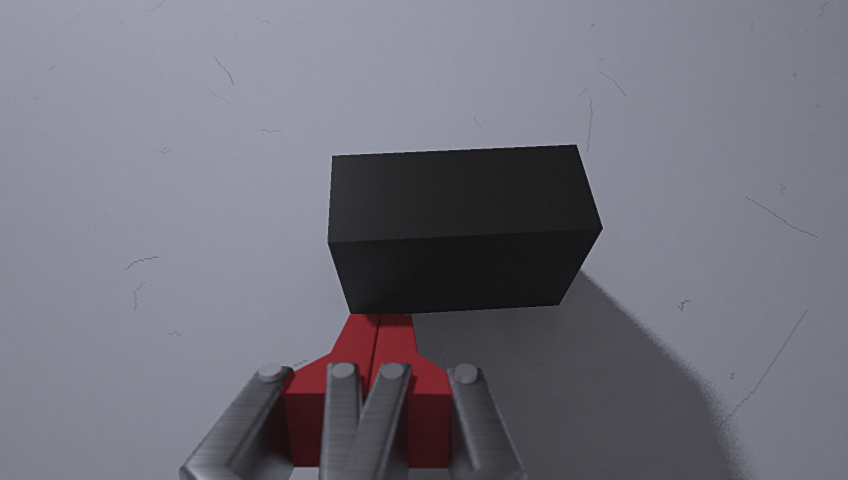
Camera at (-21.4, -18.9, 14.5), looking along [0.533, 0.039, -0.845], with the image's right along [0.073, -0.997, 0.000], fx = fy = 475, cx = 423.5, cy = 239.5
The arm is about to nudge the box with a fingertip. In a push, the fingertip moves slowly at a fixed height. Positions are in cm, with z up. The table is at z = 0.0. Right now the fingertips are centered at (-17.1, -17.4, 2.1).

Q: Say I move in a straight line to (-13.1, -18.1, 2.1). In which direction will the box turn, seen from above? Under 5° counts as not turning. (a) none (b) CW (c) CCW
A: b
